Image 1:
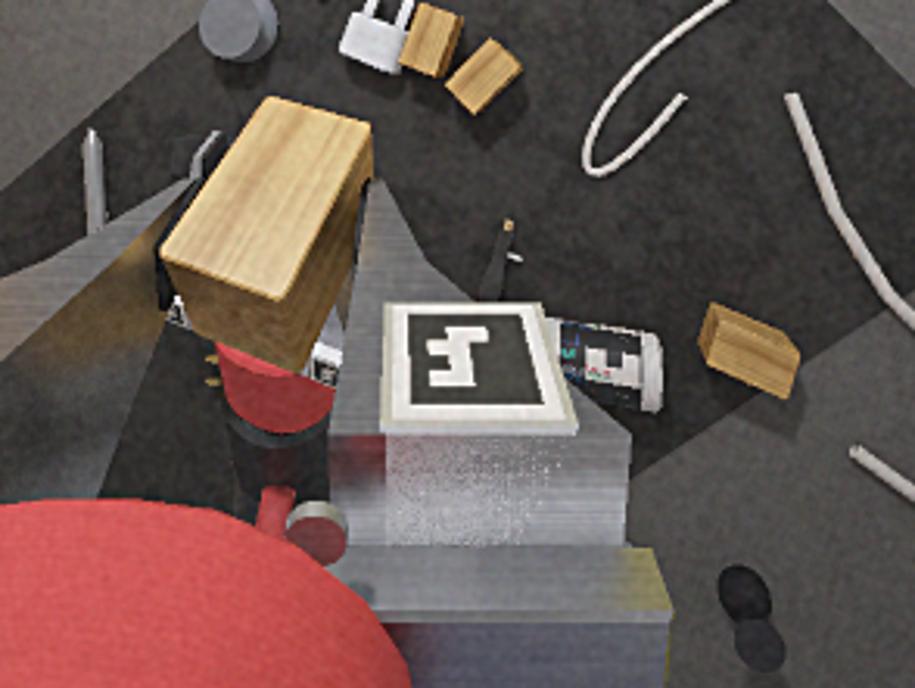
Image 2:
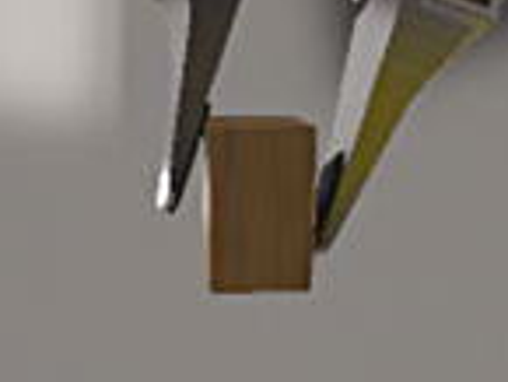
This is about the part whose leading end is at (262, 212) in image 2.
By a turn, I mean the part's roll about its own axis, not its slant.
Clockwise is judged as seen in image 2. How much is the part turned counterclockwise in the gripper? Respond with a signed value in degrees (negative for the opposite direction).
+20
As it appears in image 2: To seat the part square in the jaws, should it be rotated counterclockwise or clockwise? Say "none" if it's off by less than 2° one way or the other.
Clockwise
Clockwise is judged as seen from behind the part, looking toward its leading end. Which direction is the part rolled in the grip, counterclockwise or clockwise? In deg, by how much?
20° clockwise
